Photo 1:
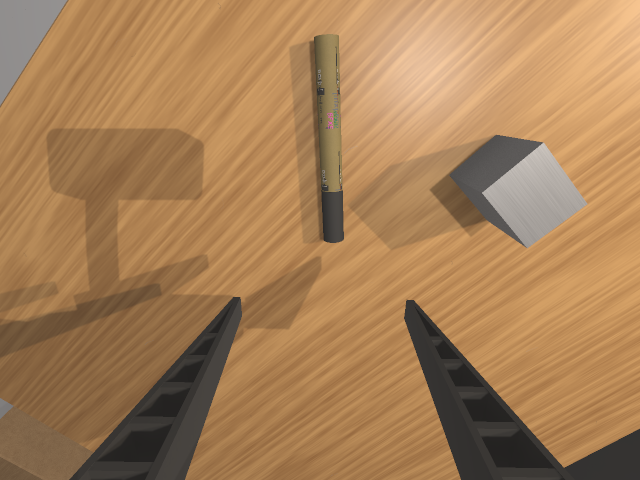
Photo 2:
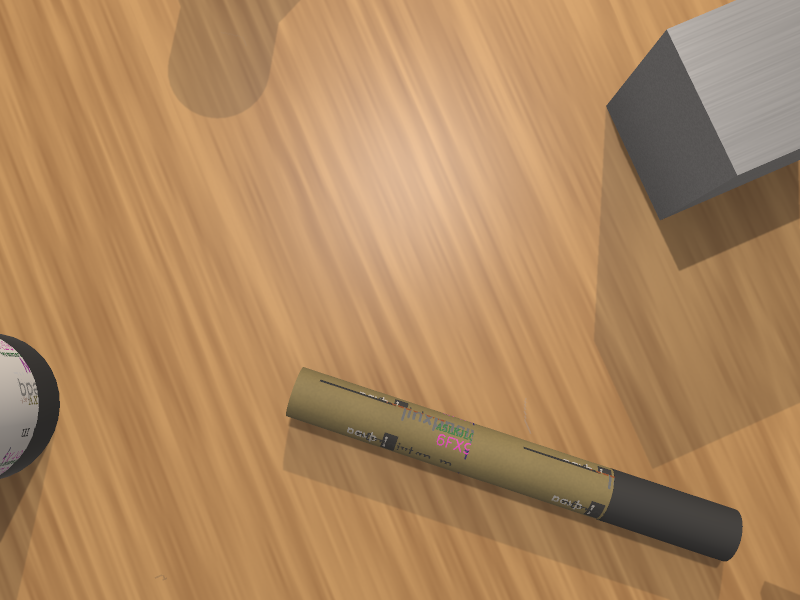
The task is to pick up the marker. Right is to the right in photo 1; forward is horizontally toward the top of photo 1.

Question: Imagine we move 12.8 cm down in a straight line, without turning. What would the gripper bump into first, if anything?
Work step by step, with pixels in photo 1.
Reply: Path of the gripper's tip: (323, 307) to (322, 221)
Height above the table: 12.2 cm to -0.5 cm
After 12.3 cm, a finger hits the table at (373, 218).
Answer: The table
